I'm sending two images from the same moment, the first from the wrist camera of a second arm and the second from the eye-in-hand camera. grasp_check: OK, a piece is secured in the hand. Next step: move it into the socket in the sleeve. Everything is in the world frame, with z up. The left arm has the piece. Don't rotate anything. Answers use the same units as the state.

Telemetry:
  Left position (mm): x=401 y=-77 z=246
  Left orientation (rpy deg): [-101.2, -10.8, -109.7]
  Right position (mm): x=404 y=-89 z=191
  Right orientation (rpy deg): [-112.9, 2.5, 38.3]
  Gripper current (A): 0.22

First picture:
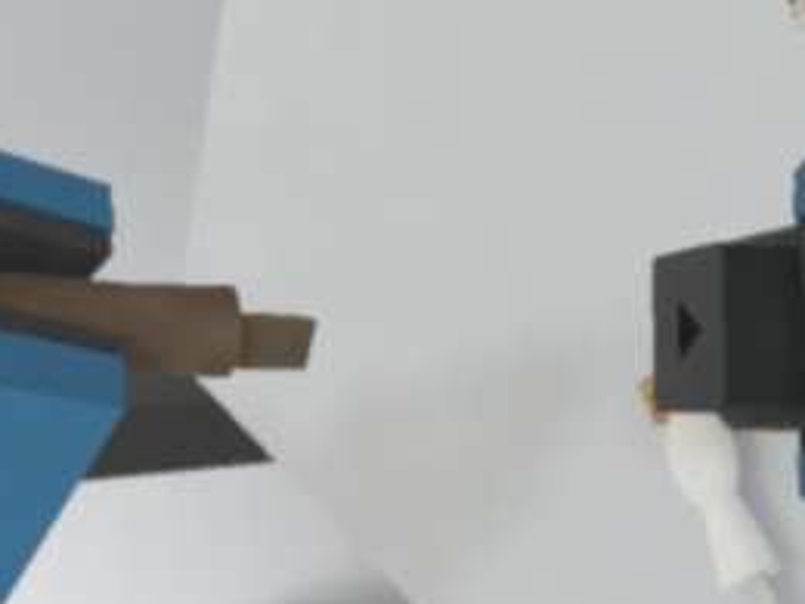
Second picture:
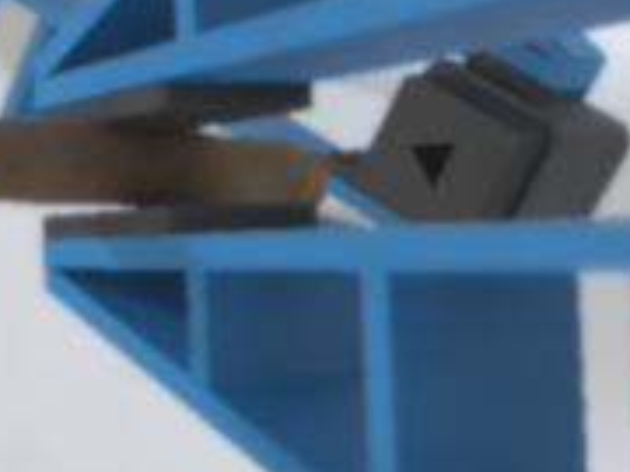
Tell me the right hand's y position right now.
-89 mm

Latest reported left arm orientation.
[-101.2, -10.8, -109.7]
